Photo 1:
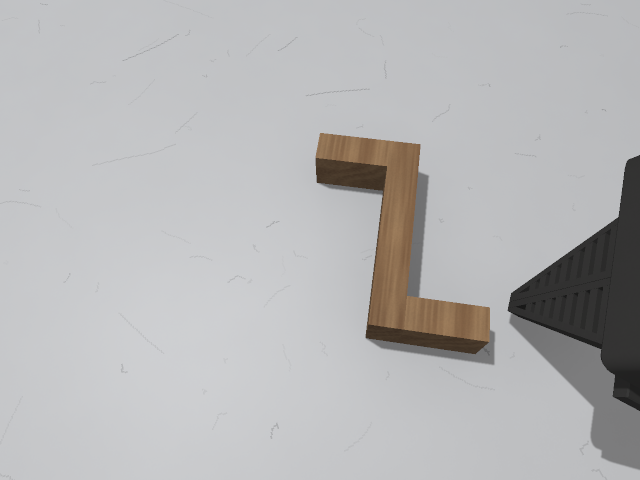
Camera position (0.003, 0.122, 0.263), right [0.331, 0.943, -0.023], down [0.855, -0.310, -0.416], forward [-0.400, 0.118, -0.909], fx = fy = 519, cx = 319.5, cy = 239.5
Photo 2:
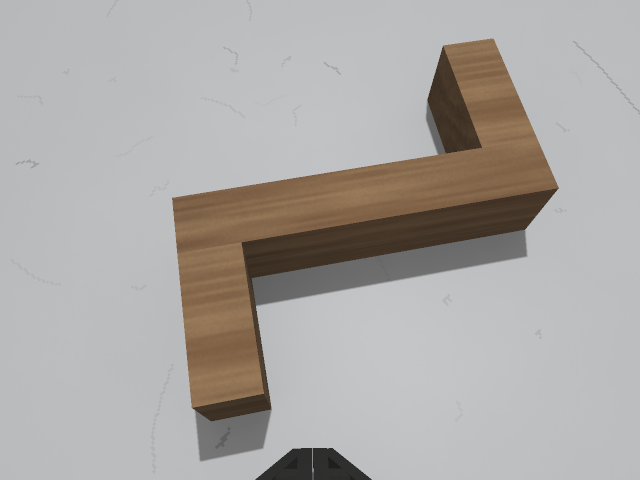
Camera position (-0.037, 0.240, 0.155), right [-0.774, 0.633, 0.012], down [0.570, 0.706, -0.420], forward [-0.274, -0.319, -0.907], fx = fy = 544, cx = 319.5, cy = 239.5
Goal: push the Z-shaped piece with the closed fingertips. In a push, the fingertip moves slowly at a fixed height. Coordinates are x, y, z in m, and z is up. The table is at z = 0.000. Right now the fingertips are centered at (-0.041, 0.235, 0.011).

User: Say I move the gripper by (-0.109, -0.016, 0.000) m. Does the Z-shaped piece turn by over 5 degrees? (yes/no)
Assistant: yes
